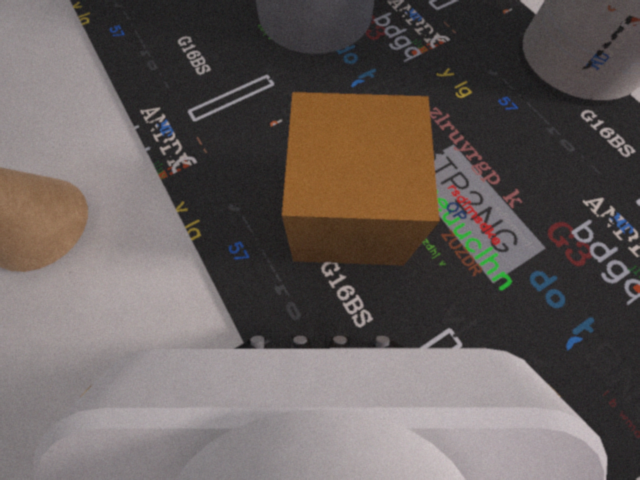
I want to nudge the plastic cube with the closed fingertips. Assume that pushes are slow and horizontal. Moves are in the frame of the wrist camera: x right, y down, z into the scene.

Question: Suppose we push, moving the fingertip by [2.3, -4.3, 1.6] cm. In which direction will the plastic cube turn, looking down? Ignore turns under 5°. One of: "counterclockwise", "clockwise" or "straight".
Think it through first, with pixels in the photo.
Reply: The push goes from [320, 336] to [368, 234].
In the photo, it goes mostly up.
The center of mass is at [353, 187]. Projected to the push's height, it's at [351, 200].
The push's line passes right of the center of mass.
Pushing up, right of the center of mass, turns it counterclockwise.
Answer: counterclockwise
